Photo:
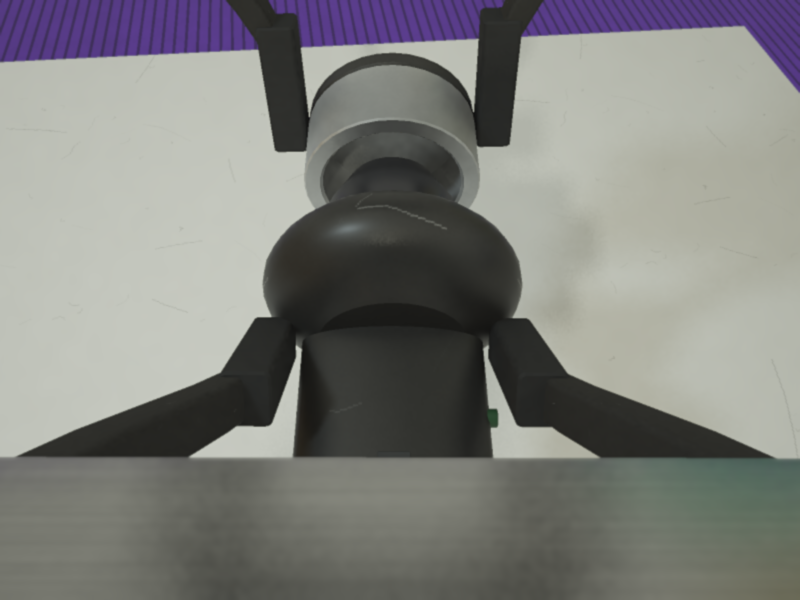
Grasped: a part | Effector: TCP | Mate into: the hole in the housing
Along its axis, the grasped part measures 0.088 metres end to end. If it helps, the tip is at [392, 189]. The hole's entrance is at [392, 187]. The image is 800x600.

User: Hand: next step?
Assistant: It's lined up and straight, so guide it straight in.
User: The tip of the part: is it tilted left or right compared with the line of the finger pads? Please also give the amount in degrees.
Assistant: 0 degrees
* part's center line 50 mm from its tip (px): [392, 366]
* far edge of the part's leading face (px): [392, 218]
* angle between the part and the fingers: 41 degrees
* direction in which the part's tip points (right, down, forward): [0.00, -0.83, 0.55]
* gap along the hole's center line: 0.8 mm
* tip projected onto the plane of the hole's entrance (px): [392, 187]
